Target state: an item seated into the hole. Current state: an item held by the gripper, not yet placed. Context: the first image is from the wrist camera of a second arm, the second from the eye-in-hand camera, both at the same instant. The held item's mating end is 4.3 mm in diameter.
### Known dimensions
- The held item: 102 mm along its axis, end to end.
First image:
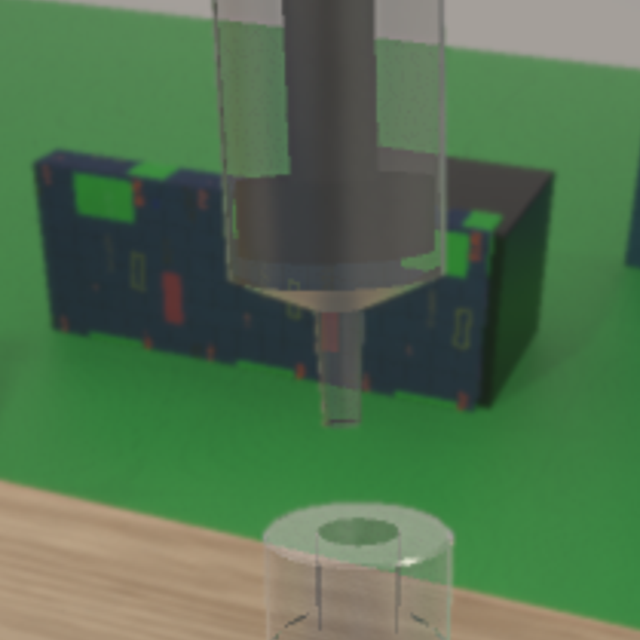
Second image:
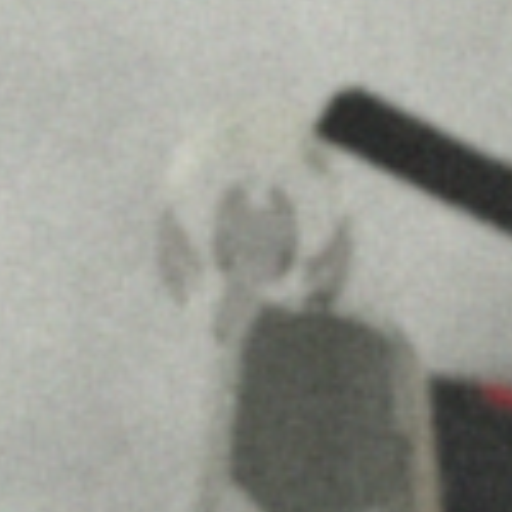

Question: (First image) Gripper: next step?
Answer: Move the item 1.5 mm to the right and 7.8 mm further from the camera. Then push it straight in.
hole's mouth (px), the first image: (358, 531)
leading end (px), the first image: (342, 423)
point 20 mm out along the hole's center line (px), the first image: (358, 332)
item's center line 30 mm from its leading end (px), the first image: (330, 72)
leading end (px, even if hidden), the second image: (319, 342)
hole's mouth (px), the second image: (254, 249)
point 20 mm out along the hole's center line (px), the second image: (250, 314)
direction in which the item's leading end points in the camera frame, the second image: [0.02, -0.44, 0.90]
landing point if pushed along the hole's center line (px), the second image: (318, 298)
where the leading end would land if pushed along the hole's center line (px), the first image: (342, 559)
